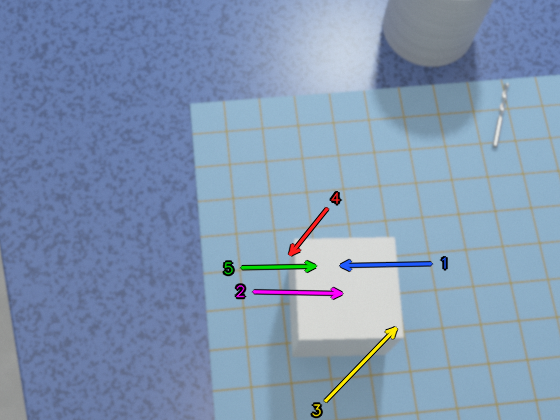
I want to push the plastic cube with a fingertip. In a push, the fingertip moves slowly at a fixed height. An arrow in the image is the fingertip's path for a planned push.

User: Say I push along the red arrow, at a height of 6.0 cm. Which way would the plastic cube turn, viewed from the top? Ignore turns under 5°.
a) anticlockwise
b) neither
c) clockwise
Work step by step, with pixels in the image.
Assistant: The push goes from (326, 209) to (290, 253).
In the image, it goes mostly down.
The center of mass is at (341, 299). Projected to the push's height, it's at (347, 288).
The push's line passes left of the center of mass.
Pushing down, left of the center of mass, turns it counterclockwise.
Answer: a
